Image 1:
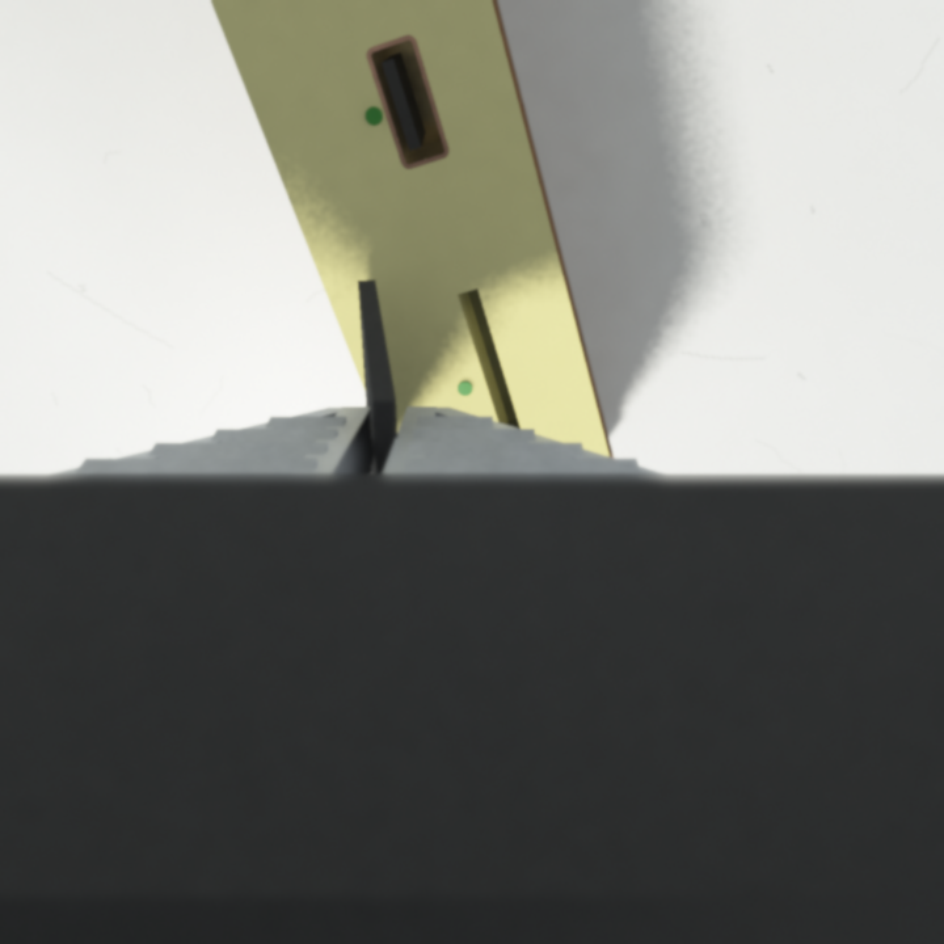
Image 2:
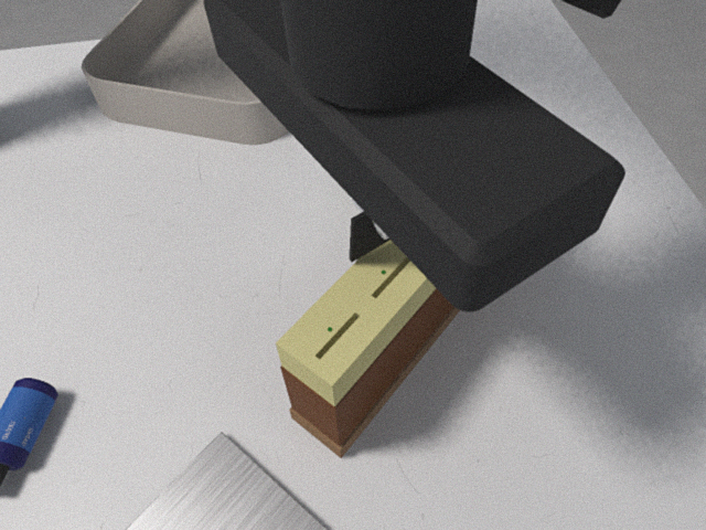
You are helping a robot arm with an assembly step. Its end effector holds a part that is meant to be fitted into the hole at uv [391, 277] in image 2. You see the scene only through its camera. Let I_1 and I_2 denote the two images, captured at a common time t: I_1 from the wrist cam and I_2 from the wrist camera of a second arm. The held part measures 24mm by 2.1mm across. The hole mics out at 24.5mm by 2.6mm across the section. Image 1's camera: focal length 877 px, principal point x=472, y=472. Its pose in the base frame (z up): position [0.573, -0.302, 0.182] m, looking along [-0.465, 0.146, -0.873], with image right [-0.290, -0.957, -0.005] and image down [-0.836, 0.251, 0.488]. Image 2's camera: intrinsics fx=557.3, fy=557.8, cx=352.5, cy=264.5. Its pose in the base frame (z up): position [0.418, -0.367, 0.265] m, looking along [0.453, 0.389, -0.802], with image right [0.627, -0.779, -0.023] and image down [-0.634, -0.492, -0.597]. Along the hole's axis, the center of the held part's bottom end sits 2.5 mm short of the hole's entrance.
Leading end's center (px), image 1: x=372, y=371
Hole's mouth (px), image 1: x=495, y=379
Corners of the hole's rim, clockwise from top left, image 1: x=457, y=294, x=477, y=288, x=529, y=456, x=511, y=461
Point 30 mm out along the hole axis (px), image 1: x=500, y=498
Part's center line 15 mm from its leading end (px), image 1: x=379, y=428
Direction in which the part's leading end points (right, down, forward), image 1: [-0.15, -0.52, 0.84]
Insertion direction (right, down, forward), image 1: [0.00, -0.49, 0.87]
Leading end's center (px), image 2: x=373, y=247
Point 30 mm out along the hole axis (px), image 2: x=394, y=230
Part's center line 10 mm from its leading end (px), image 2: x=375, y=235
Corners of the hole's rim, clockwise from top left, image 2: x=406, y=257, x=411, y=260, x=375, y=298, x=370, y=295
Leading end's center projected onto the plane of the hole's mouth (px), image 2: x=373, y=251
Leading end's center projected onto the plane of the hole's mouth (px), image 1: x=374, y=364
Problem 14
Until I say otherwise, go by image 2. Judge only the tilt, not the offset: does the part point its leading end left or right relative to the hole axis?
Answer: Left
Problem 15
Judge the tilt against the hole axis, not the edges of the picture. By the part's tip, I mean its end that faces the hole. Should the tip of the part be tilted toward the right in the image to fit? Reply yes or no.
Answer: yes
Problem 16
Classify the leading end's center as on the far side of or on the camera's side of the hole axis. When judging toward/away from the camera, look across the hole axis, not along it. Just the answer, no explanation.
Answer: Far side
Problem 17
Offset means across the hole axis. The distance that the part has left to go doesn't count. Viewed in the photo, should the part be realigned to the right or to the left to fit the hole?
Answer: Right
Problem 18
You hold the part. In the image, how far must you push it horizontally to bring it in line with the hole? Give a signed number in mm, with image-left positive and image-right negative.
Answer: -8 mm
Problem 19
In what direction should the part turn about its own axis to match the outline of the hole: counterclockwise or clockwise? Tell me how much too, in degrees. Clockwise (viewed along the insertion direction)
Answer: 17° counterclockwise
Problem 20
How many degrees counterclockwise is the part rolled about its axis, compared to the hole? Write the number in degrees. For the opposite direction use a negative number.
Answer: -17
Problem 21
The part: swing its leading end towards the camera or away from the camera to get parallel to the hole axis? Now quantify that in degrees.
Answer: 9° towards
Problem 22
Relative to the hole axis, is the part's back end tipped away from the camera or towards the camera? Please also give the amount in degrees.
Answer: 9° towards
